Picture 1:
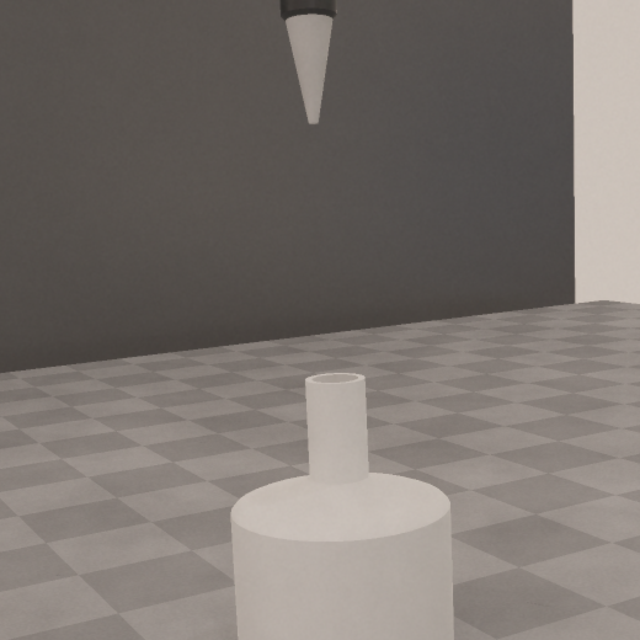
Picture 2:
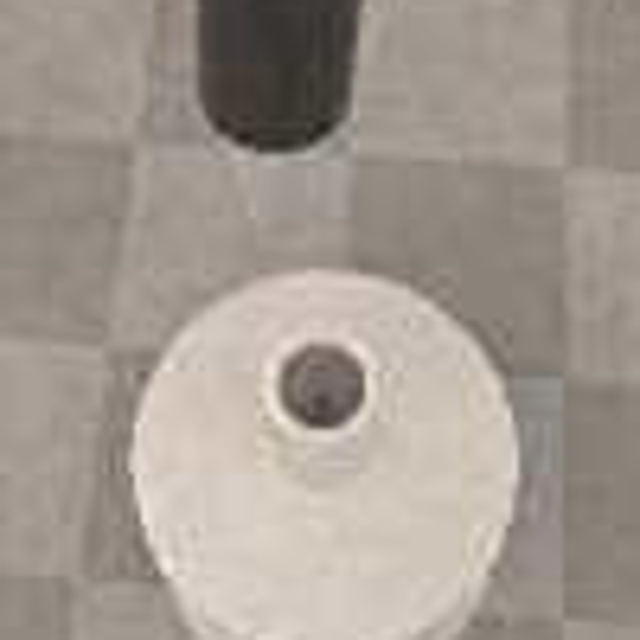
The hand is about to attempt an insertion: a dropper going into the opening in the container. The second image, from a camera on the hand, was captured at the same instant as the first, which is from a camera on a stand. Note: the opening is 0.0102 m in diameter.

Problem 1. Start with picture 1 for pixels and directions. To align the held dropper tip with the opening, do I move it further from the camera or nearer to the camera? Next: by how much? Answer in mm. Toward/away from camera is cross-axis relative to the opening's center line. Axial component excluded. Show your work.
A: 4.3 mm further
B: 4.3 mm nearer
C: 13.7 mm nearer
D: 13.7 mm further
Picture 1: tip at (313, 123), opening at (335, 378)
Picture 2: tip at (266, 221), opening at (321, 385)
Let g be the gap along the axis, d the offset away from picture 1's camera, and s the offset to the right in picture 1
s ≈ -2.2 mm
In picture 1 it looks 52.9 mm out along the axis: 0.98 g + 0.18 d = 52.9
In picture 2 it looks 13.7 mm out along the axis: 0.29 g + 0.79 d - 0.55 s = 13.7
Solving: g = 54.8 mm, d = -4.3 mm
Answer: A

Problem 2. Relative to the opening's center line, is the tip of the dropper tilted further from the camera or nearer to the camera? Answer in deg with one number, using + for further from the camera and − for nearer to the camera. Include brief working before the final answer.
If it were straight, the dropper would be seen about 93° from end-on
It's seen about 99° from end-on
Its rear end leans 99 - 93 = 6° further from the camera, so its tip points nearer to the camera
Answer: -6

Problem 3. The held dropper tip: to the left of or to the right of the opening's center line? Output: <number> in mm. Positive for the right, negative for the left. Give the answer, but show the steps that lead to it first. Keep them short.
Tip at (313, 123), opening at (335, 378)
Gap along the axis ≈ 54.6 mm
Pushed straight in, it lands at (325, 382)
Its miss has a component of 10.3 px to the left
Scale that way ≈ 4.61 px/mm
Offset = 10.3 / 4.61 = 2.2 mm
Answer: -2.2

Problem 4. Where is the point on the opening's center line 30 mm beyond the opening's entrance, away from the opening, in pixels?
(329, 240)

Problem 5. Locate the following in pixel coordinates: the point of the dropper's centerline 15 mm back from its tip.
(310, 50)

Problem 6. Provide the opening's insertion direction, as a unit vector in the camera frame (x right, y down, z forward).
[0.04, 0.99, 0.16]

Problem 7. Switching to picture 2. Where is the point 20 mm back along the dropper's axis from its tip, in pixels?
(273, 100)

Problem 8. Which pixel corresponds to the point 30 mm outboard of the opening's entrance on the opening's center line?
(318, 294)

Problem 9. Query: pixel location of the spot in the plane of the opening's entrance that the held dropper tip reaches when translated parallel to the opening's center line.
(284, 405)

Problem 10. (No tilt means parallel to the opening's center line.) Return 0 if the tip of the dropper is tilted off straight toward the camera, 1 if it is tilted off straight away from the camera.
0
